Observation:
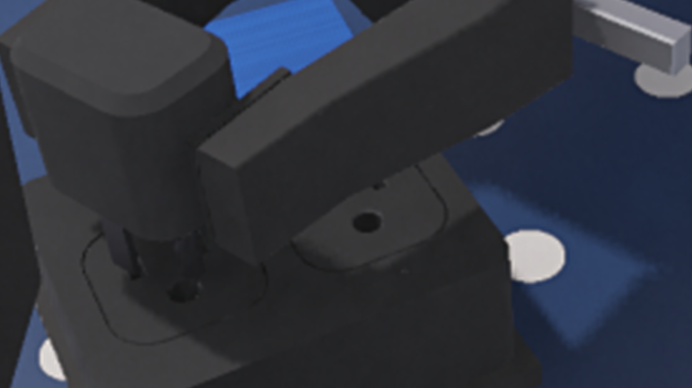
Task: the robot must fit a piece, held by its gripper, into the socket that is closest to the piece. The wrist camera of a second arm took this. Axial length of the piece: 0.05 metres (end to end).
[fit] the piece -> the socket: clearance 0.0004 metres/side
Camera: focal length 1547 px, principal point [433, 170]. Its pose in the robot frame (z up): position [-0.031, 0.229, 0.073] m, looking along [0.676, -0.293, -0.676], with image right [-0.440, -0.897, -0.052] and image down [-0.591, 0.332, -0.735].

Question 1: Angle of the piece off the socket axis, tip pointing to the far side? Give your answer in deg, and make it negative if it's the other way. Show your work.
If it were straight, the piece would be seen about 46° from end-on
It's seen about 48° from end-on
Its top leans 48 - 46 = 2° to the far side, so its tip points to the near side
Answer: -2
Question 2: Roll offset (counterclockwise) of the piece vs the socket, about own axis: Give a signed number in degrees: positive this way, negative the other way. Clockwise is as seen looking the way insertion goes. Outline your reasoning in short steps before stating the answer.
Across its tip, its midline runs from [143, 282] to [198, 238]
Matched to the socket, that would run from [135, 273] to [207, 246]
So it's rolled about 25° counterclockwise
Answer: 25
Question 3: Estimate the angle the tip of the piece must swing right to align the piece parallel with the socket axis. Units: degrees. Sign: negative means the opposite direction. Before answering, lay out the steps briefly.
Tip at [171, 259]
50 mm back along its center line: [115, 41]
If it were straight, that would be at [120, 47]
The difference has a component of 3.5 px left
At about 6.19 px/mm, that's 3.5 / 6.19 = 0.6 mm
Its top leans asin(0.6 / 50) = 1° that way, so its tip points right
Answer: -1
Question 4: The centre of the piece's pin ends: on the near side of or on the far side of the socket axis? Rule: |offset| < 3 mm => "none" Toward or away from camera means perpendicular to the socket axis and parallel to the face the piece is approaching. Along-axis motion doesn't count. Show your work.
Tip at [171, 259], socket at [173, 269]
Gap along the axis ≈ 3.5 mm
Pushed straight in, it lands at [174, 272]
Its miss has a component of 3.3 px to the near side
Scale that way ≈ 3.76 px/mm
Offset = 3.3 / 3.76 = 0.9 mm
Answer: none
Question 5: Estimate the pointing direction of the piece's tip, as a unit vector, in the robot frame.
[-0.04, 0.00, -1.00]
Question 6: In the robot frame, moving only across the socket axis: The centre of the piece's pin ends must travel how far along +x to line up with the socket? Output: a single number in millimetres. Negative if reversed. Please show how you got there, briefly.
Move right ≈ 0.0 mm, along [-0.17, -0.99, 0.00]
Move to the far side ≈ 0.9 mm, along [0.99, -0.17, 0.00]
x: 0.0 × -0.17 + 0.9 × 0.99 = 0.9 mm
Answer: 0.9
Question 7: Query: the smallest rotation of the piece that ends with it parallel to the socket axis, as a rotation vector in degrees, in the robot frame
[0, -2, 0]
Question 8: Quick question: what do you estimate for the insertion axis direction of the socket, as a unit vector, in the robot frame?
[0.00, 0.00, -1.00]
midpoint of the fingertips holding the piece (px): [121, 150]
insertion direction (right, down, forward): [0.05, 0.74, 0.68]
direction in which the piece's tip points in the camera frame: [0.07, 0.76, 0.65]
